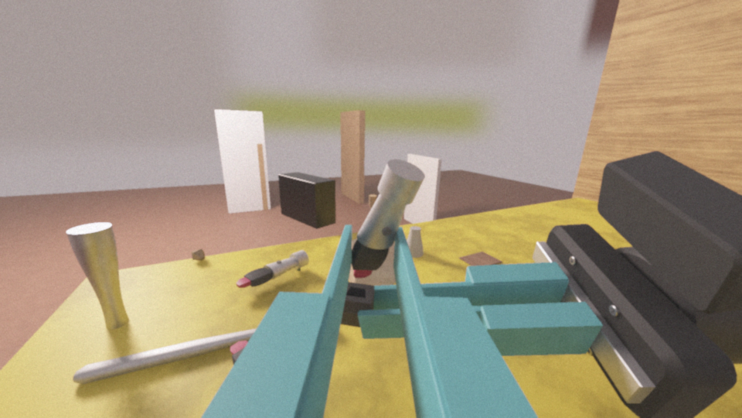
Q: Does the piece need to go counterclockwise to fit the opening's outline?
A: No
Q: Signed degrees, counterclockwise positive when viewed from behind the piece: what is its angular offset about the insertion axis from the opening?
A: +24
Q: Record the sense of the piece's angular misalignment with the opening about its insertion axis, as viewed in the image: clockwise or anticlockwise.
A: anticlockwise
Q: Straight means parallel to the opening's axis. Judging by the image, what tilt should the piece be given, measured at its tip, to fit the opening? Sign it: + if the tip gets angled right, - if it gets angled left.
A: 16°
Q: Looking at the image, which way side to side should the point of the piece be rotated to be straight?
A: Right
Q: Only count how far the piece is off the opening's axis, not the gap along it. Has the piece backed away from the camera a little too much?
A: Yes
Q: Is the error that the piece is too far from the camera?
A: Yes
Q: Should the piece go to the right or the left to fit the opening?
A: It should go to the left.
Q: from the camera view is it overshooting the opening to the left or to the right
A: to the right
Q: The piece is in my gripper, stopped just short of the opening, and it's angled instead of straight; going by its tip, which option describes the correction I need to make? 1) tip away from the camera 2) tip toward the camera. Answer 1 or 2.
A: 2
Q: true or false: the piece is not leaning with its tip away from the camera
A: false
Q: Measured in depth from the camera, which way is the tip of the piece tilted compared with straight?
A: Away from the camera
